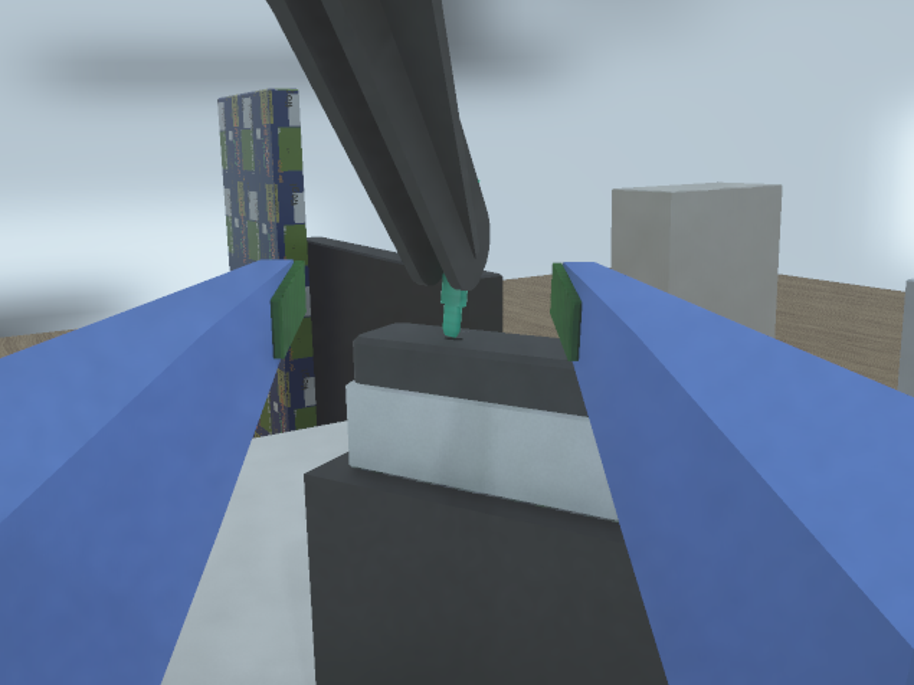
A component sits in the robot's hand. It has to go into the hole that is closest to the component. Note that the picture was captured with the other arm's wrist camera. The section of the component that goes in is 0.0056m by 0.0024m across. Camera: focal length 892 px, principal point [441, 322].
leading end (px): [450, 335]
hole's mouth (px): [453, 338]
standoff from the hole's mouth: 1.2 mm
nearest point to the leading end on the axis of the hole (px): [453, 334]
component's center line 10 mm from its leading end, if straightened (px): [450, 300]
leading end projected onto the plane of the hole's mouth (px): [450, 340]

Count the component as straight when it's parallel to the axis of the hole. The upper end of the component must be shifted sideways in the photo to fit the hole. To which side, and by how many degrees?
Left, 6°

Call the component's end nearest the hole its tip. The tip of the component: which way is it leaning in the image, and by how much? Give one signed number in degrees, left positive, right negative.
6°

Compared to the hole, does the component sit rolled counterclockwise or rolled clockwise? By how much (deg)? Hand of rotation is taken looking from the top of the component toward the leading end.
Hard to tell from this view: probably between 33° clockwise and 0°. A closer look or another angle would help.

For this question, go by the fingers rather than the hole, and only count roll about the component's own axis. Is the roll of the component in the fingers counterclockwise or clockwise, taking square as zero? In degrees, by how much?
Hard to tell from this view: probably between 25° clockwise and 8° counterclockwise. A closer look or another angle would help.
